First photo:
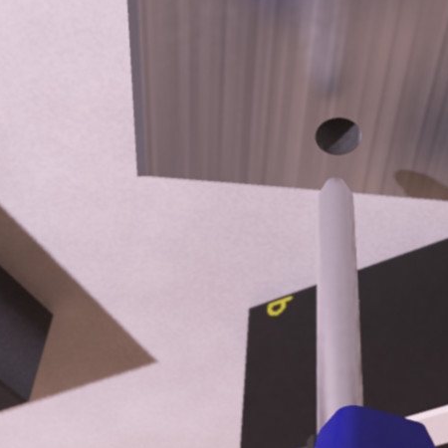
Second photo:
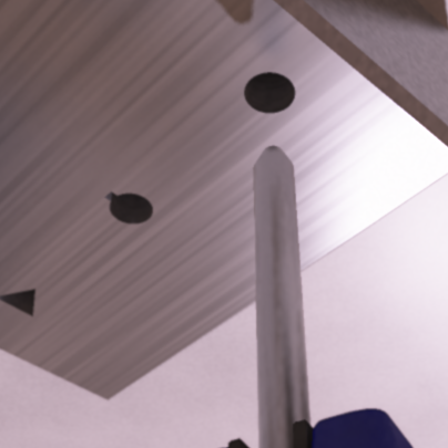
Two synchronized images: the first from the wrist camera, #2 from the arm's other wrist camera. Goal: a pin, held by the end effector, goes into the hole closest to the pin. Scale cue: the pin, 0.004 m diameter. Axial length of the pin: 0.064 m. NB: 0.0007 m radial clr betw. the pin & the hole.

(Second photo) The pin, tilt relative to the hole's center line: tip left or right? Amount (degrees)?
1.6° left
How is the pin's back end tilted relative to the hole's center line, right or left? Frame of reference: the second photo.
right
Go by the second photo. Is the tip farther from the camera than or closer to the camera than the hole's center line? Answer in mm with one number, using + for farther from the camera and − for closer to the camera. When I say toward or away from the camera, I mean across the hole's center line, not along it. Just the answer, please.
0.6
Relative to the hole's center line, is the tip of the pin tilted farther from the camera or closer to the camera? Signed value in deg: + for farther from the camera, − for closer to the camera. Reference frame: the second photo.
1.1
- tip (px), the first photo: (335, 184)
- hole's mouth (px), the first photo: (338, 136)
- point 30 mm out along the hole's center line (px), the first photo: (347, 330)
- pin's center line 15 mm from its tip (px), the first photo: (337, 286)
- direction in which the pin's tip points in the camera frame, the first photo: [-0.01, -0.74, 0.68]
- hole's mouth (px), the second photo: (269, 93)
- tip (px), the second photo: (273, 153)
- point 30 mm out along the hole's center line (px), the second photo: (268, 311)
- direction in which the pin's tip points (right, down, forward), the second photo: [-0.03, -0.71, 0.70]
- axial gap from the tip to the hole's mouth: 9.2 mm
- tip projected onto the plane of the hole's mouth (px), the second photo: (273, 97)
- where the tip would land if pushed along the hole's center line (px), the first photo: (333, 135)
